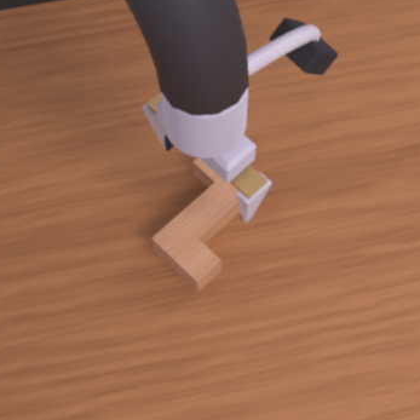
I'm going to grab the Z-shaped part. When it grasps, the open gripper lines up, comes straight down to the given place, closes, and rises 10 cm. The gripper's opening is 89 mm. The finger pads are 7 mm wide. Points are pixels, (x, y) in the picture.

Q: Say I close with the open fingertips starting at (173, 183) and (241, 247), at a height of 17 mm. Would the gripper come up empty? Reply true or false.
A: false
